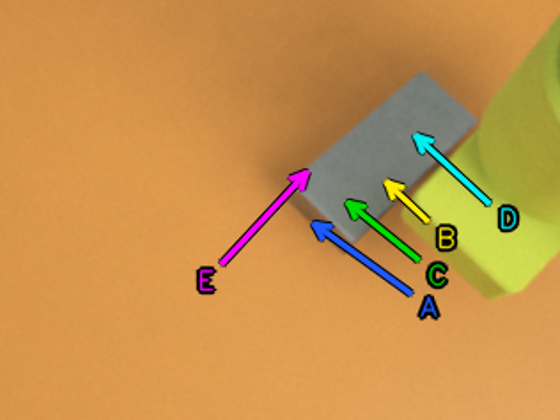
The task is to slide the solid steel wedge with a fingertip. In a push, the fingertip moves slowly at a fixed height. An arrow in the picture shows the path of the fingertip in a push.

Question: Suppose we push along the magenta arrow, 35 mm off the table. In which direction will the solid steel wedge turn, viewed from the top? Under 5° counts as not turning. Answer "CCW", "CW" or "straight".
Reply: CW
